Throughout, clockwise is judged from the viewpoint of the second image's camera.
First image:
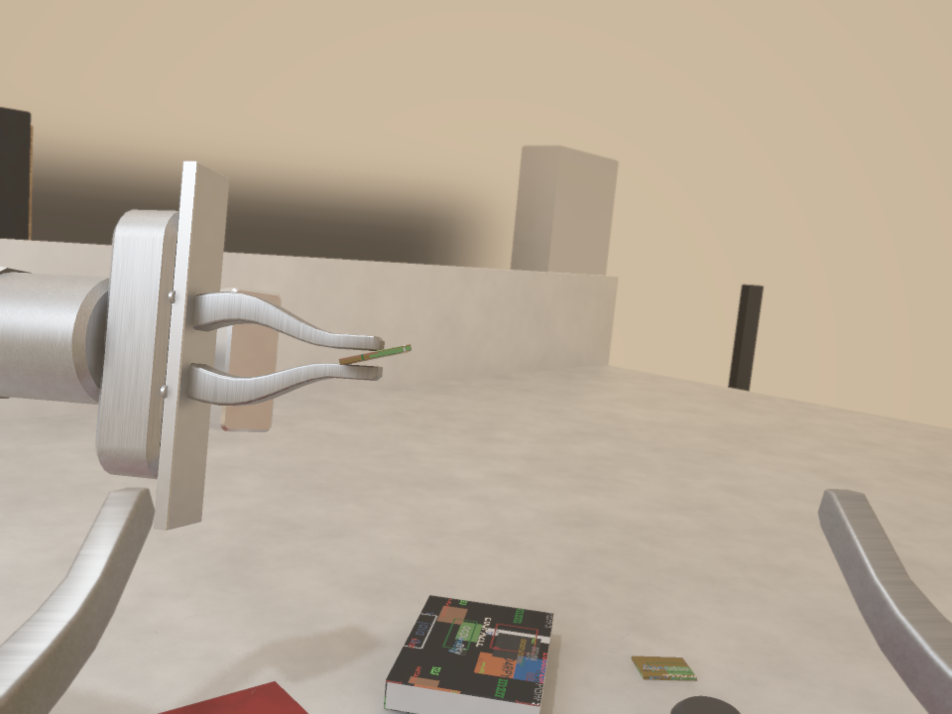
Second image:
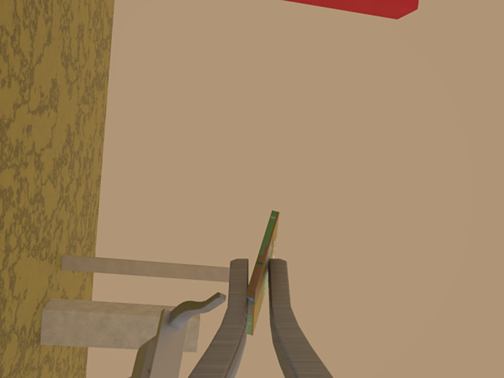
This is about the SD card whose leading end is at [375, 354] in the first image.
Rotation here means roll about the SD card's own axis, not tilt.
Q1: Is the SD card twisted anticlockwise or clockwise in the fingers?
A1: clockwise
